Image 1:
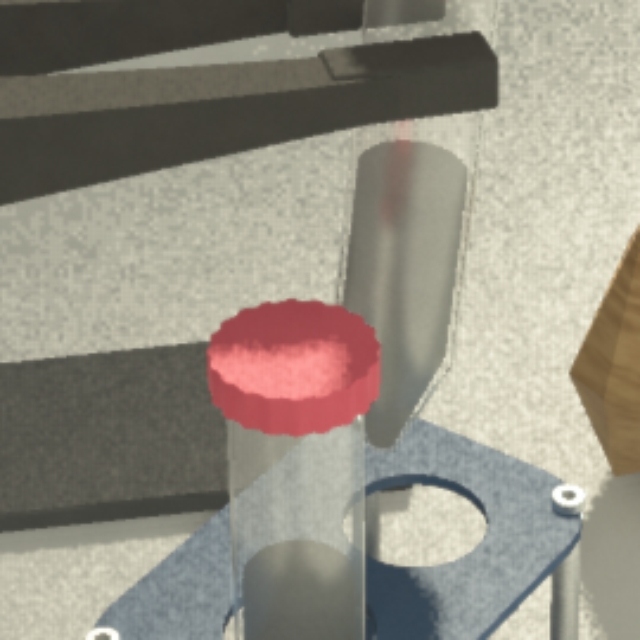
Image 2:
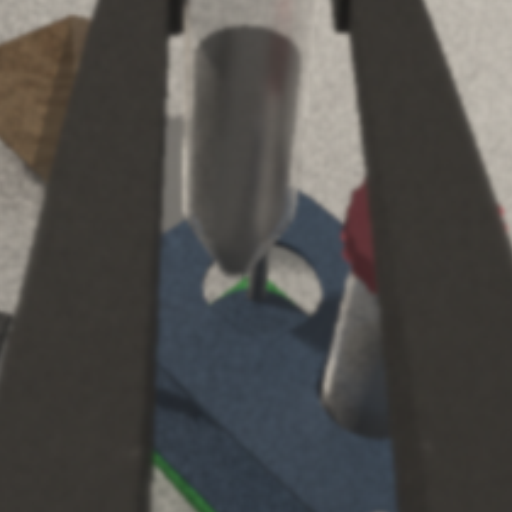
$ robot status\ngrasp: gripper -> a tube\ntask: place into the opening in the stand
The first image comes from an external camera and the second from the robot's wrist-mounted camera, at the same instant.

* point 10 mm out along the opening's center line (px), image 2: (266, 257)
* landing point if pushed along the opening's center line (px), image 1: (381, 499)
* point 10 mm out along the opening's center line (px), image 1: (415, 470)
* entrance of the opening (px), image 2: (262, 284)
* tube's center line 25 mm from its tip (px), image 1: (395, 317)
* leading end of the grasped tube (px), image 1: (381, 443)
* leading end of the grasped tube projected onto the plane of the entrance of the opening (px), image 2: (232, 301)
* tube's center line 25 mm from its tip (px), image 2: (240, 179)
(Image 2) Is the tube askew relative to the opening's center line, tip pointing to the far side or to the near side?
near side
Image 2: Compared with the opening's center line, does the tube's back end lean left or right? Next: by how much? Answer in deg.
0.5° left
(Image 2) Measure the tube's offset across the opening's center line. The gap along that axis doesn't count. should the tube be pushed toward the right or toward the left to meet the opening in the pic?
toward the right
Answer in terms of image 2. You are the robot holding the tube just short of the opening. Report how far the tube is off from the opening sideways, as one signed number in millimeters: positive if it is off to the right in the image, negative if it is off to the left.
-6 mm
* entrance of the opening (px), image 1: (414, 519)
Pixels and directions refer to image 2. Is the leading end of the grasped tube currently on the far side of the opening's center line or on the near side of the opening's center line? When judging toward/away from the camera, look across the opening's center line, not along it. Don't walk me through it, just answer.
near side
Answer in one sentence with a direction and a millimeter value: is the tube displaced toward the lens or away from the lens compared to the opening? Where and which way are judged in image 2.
It is displaced 5 mm toward the lens.
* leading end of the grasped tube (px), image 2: (234, 269)
